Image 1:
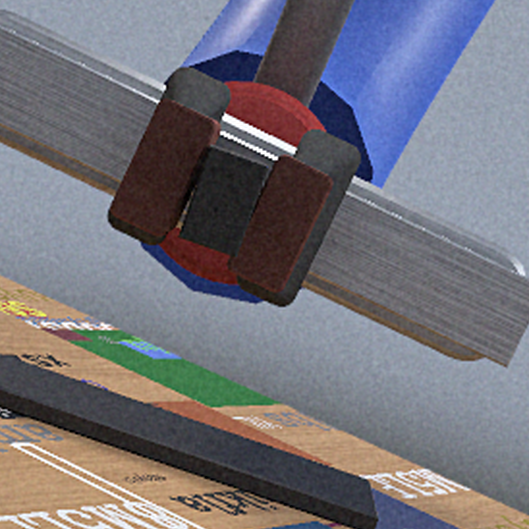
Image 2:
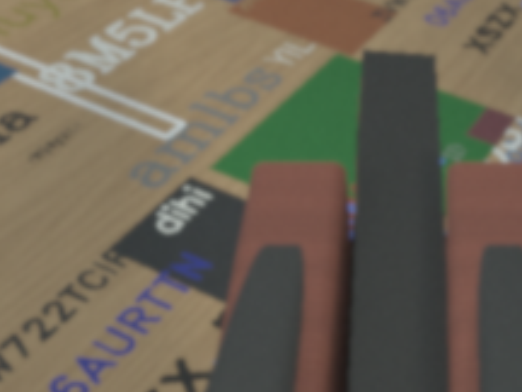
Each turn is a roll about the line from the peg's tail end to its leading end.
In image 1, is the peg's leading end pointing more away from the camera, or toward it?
Toward

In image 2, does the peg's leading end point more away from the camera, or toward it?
Away

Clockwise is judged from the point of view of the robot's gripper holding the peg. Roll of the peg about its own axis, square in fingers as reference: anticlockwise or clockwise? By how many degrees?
6 degrees clockwise
